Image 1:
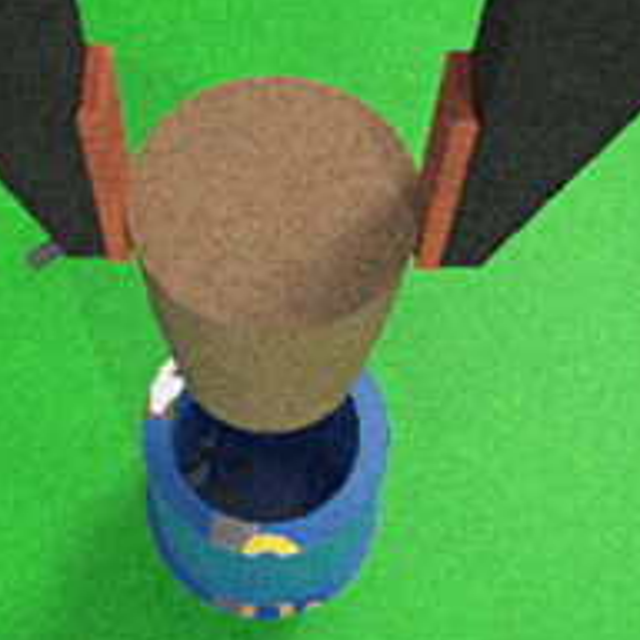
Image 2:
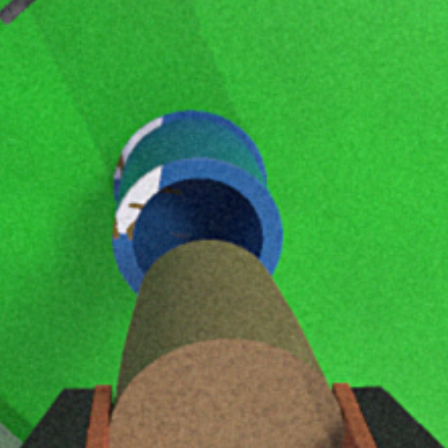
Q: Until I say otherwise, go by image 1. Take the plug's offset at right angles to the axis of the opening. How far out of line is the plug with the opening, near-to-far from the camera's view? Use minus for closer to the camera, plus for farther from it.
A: +1.1 mm
